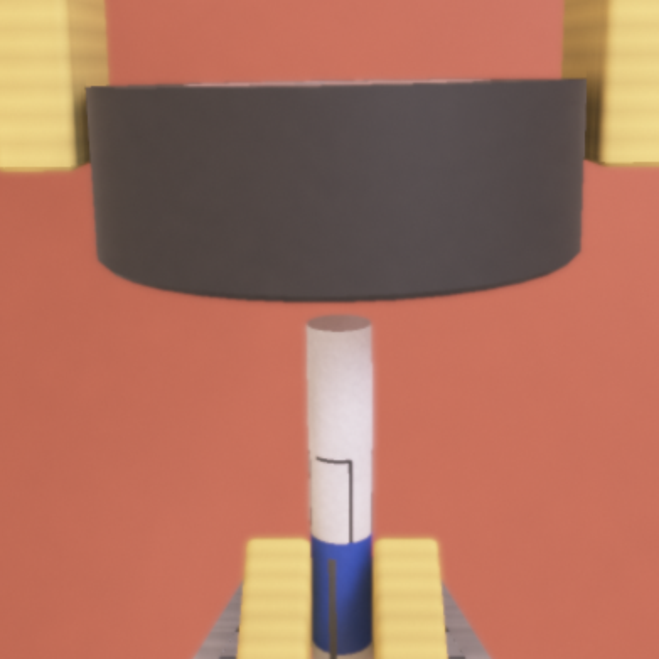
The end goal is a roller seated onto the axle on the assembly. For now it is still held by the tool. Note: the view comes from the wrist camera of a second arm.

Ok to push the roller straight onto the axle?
No. Move the roller 13.4 mm away from the camera. Then slide it straight on.
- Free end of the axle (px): (339, 322)
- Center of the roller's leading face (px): (339, 248)
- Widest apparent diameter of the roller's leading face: 481 px
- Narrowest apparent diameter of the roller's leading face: 92 px
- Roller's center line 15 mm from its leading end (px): (336, 109)
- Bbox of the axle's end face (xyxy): [306, 314, 371, 331]
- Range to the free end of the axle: 11.9 cm
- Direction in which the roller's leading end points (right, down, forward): [0.02, 0.98, 0.18]
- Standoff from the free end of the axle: 12.2 mm
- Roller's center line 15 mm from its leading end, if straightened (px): (337, 109)
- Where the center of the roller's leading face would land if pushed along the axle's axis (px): (340, 354)
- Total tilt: 0°
